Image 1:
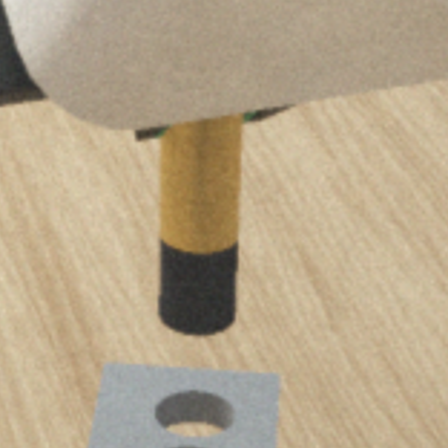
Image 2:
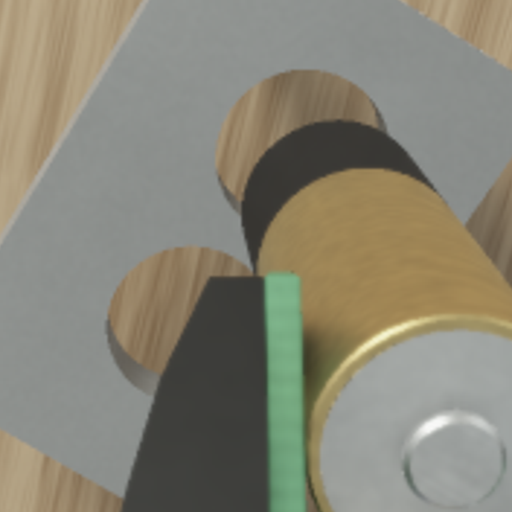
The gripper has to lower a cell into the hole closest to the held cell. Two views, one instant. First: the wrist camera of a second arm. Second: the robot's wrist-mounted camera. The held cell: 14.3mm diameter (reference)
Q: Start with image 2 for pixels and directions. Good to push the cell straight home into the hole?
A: Yes. It's lined up and straight, so push it straight in.
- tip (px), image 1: (197,317)
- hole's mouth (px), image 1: (195,413)
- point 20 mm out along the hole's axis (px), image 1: (196,323)
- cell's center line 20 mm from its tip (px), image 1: (199,219)
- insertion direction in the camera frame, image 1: [-0.10, 0.76, 0.65]
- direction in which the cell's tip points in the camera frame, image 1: [-0.10, 0.76, 0.65]
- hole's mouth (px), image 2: (302,156)
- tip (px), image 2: (332,210)
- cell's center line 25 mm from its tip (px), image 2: (378,304)
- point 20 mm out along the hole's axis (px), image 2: (327,209)
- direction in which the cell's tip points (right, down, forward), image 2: [0.03, -0.33, 0.94]
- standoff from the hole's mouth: 21.2 mm
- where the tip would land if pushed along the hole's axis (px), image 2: (305,153)
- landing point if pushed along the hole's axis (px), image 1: (195,412)
